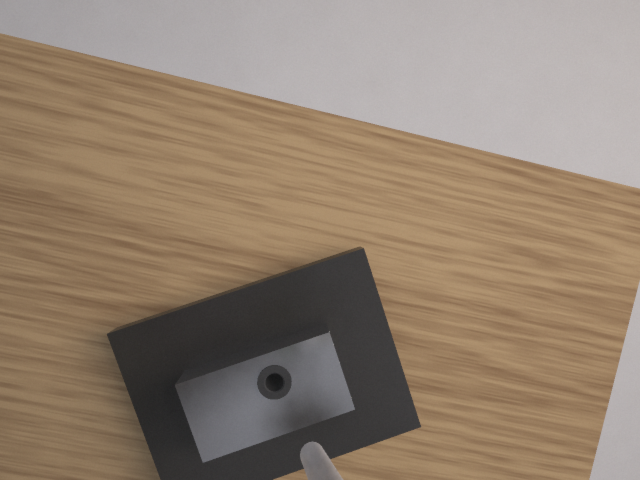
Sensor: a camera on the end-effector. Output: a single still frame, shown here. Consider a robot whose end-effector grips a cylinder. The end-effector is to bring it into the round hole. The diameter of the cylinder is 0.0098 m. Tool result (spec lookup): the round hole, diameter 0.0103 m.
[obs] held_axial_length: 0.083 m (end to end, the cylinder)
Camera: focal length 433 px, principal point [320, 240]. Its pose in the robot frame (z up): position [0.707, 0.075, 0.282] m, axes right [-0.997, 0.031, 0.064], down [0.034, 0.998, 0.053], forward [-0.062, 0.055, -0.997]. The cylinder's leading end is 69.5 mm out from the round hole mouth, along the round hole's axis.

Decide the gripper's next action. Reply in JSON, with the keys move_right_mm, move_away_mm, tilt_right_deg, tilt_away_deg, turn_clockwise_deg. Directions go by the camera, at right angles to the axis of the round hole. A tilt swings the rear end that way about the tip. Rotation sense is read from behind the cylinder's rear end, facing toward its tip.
{"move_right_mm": -18.1, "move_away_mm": -2.9, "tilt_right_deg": -3, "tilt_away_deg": 18, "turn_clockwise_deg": 0}

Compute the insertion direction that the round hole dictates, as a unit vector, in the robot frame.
[0.00, 0.00, -1.00]

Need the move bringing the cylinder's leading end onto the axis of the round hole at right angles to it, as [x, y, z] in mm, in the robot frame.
[18.0, -3.7, 0.0]

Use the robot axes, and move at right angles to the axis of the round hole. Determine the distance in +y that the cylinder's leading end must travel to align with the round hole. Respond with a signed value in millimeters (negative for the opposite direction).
-4
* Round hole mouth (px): [274, 382]
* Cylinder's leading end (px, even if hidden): [312, 454]
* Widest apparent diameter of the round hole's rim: 18 px
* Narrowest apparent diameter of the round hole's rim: 18 px
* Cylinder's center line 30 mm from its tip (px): [321, 473]
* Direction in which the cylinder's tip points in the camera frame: [-0.12, 0.26, 0.96]
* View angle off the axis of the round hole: 21°
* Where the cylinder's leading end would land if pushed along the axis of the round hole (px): [306, 387]
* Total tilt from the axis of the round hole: 18°
